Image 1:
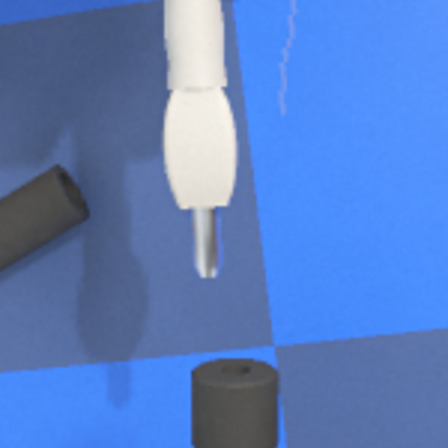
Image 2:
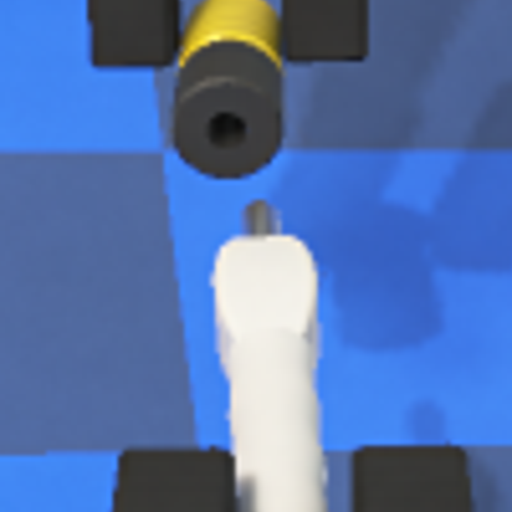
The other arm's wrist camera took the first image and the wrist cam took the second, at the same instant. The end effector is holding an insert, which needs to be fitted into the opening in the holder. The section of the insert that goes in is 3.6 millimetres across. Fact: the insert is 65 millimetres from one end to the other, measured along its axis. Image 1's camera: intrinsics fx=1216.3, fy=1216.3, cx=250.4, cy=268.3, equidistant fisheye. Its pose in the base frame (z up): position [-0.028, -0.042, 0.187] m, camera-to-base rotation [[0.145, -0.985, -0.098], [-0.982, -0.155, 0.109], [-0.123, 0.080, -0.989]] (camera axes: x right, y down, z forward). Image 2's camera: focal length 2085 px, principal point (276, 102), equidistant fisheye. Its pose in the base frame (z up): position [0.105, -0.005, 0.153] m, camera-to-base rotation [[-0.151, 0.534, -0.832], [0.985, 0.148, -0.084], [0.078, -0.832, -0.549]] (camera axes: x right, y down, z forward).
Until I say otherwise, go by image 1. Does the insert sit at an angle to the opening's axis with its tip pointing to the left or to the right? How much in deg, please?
3° right
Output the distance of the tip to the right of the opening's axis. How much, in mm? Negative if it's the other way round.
-3.0
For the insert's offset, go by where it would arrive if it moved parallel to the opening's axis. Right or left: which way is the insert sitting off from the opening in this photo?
left
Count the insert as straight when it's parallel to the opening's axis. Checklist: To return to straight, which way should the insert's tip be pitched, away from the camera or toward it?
The tip should be pitched 6° away from the camera.
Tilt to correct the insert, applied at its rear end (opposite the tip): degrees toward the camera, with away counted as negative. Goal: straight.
6°
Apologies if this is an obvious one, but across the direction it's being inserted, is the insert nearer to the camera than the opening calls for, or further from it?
further
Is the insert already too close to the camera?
No
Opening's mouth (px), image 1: (234, 370)
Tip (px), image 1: (208, 276)
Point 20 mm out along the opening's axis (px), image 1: (234, 205)
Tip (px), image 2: (259, 209)
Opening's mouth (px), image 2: (226, 131)
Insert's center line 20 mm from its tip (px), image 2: (269, 343)
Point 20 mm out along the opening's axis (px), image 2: (218, 232)
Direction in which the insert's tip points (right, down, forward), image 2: [-0.05, -0.50, 0.86]
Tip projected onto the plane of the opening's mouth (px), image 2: (261, 155)
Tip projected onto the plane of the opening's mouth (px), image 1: (209, 363)
